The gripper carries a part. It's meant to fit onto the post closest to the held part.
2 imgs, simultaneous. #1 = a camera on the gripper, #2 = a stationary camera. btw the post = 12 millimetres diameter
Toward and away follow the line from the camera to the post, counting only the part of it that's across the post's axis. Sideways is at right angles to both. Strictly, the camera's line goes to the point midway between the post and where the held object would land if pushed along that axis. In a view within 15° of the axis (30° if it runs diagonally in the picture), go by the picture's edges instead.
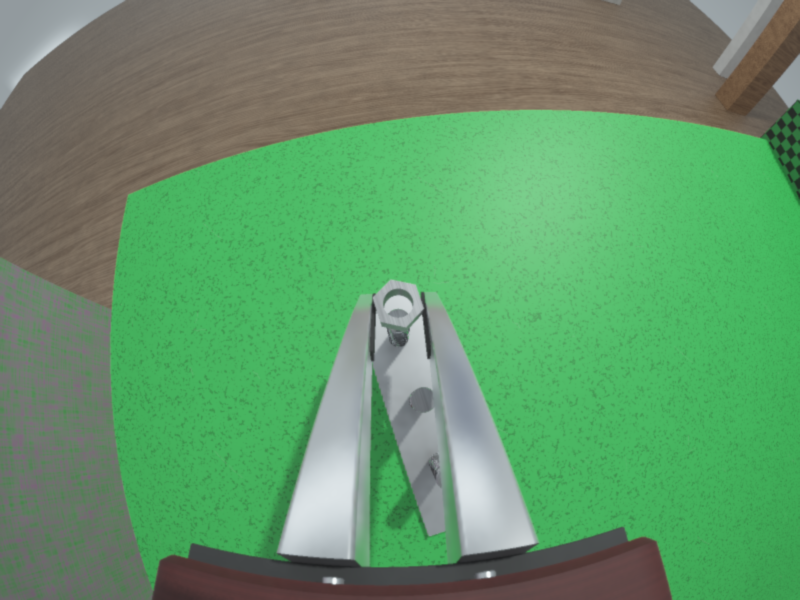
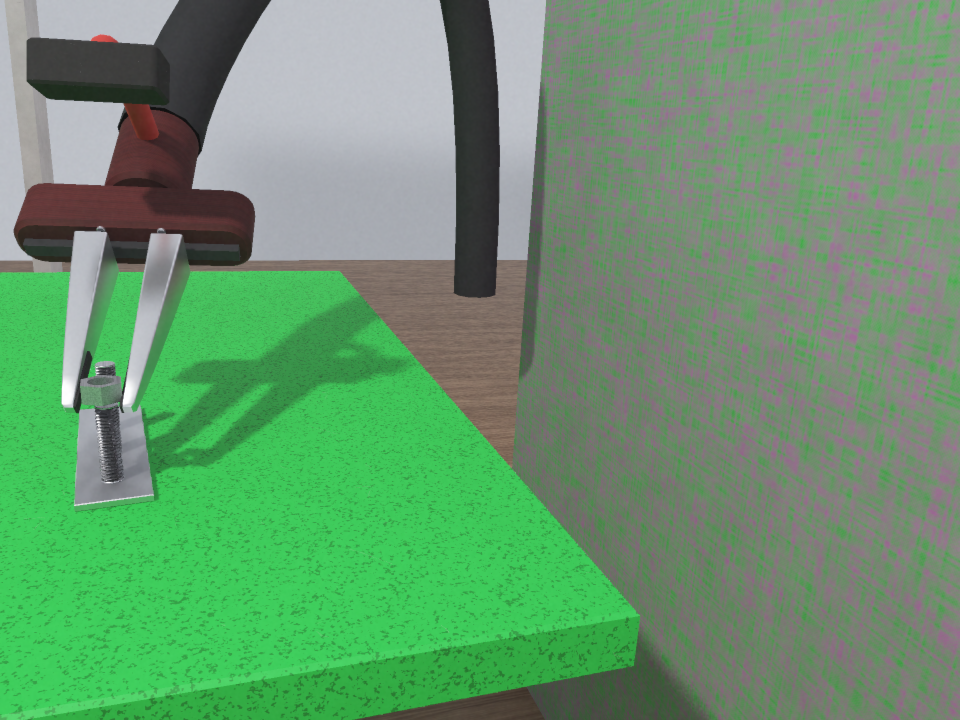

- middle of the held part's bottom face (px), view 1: (398, 309)
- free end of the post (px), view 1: (398, 320)
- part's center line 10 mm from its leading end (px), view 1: (398, 303)
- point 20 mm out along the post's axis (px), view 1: (397, 309)
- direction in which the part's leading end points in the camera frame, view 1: [0.01, 0.29, 0.96]
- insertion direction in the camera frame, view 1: [0.01, 0.29, 0.96]
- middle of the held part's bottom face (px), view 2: (102, 399)
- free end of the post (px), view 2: (106, 404)
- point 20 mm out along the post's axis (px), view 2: (103, 368)
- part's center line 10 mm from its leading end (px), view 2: (100, 381)
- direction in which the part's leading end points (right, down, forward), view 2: [-0.06, 0.96, 0.28]
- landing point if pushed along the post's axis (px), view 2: (103, 407)
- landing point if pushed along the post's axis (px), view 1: (398, 311)
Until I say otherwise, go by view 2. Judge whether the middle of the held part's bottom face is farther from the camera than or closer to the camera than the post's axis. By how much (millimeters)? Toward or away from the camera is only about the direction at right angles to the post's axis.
closer, 3.9 mm
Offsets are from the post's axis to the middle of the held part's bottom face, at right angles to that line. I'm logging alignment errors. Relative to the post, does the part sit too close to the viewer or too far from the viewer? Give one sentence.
It sits too close to the viewer.
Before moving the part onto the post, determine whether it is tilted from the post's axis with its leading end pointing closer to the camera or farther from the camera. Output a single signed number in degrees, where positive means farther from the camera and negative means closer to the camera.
0
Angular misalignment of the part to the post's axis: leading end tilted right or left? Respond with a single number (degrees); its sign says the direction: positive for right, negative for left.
0
